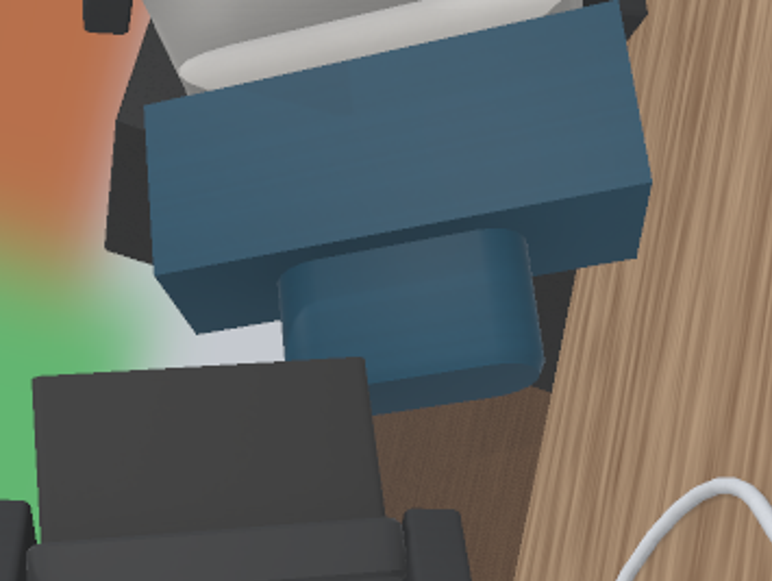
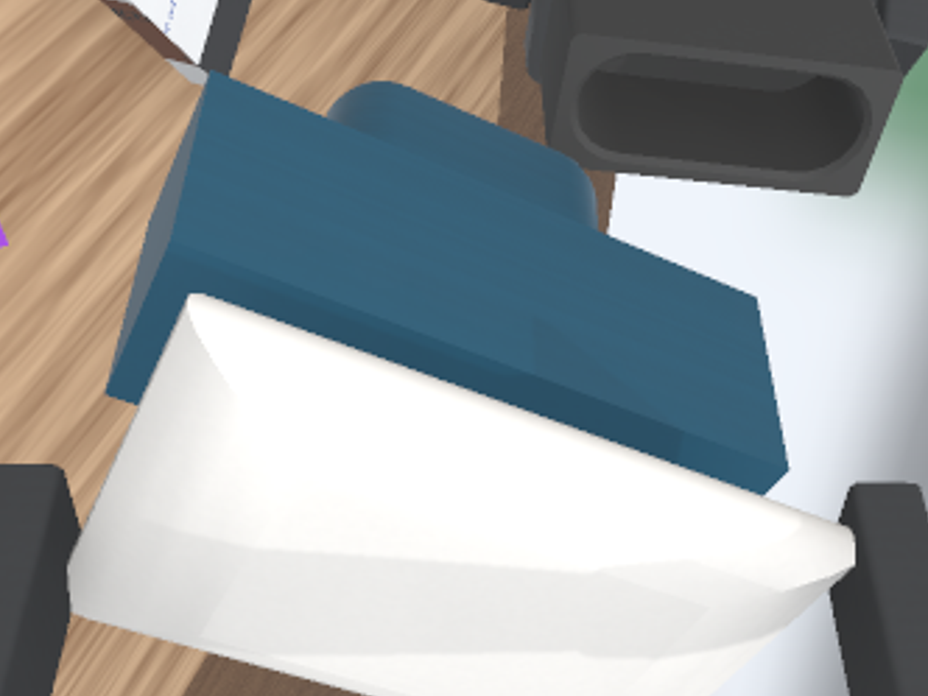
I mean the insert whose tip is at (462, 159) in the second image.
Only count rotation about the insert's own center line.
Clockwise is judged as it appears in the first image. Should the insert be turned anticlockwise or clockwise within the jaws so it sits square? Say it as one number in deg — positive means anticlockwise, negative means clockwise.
-25
